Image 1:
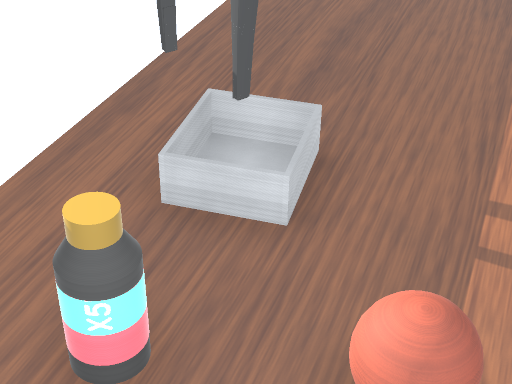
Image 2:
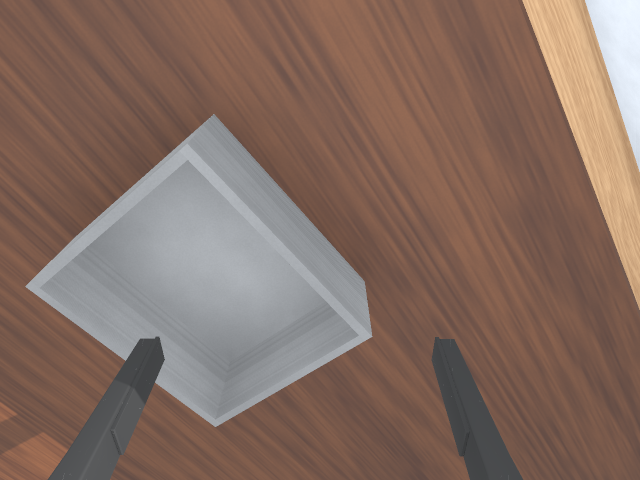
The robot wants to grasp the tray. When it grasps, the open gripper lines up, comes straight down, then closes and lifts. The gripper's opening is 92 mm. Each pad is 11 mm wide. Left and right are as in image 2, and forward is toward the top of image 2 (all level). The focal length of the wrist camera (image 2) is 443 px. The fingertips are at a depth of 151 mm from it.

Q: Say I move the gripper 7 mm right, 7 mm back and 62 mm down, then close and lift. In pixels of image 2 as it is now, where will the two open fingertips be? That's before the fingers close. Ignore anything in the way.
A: [222, 266] and [418, 266]

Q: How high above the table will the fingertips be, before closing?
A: 10 mm

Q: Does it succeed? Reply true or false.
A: true
